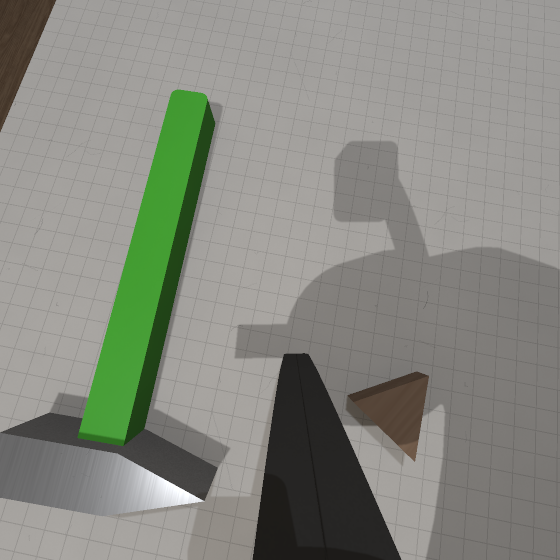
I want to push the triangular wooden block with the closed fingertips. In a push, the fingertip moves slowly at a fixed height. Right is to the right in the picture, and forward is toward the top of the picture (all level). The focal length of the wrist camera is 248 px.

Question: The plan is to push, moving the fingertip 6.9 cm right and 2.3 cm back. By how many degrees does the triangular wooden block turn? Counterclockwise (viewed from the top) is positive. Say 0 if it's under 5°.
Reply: -23
